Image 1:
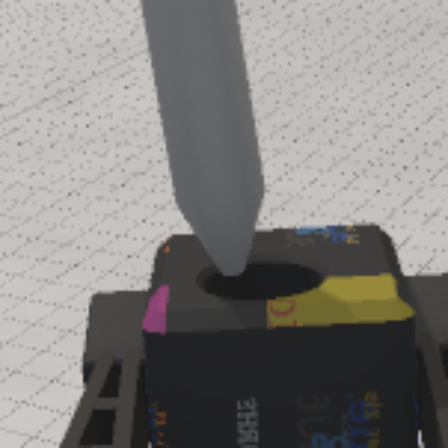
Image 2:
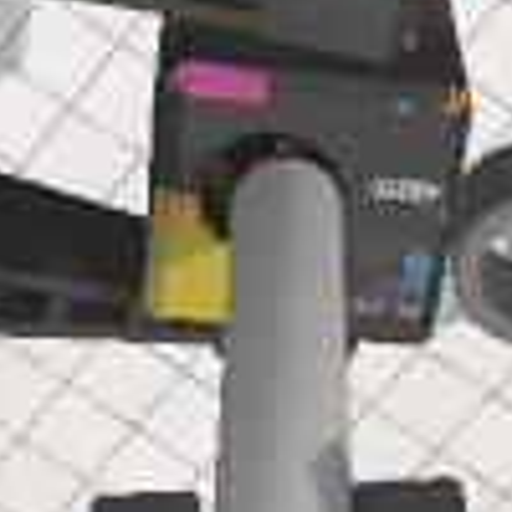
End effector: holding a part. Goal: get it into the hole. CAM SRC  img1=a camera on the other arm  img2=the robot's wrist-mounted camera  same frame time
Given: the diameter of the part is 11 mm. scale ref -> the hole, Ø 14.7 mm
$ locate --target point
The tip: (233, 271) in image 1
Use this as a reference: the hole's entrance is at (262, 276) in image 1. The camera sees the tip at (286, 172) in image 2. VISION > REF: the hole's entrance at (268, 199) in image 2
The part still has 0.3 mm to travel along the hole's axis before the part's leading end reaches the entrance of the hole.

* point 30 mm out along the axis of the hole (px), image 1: (248, 33)
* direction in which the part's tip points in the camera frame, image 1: [0.15, 0.95, 0.26]
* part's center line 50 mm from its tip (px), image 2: (284, 388)
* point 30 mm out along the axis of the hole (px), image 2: (275, 348)
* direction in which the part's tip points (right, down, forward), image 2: [0.05, -0.37, 0.93]
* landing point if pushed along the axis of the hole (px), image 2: (286, 170)
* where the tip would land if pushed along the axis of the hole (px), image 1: (233, 273)
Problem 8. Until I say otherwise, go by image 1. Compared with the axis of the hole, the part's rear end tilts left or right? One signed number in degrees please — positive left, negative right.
5
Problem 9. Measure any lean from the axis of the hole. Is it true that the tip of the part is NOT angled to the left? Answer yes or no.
yes
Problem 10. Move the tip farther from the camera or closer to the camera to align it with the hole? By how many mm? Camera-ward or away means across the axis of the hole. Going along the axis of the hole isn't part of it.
closer, 2 mm
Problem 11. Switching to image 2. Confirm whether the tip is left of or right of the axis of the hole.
right
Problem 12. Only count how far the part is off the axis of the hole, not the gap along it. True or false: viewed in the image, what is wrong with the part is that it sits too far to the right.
True
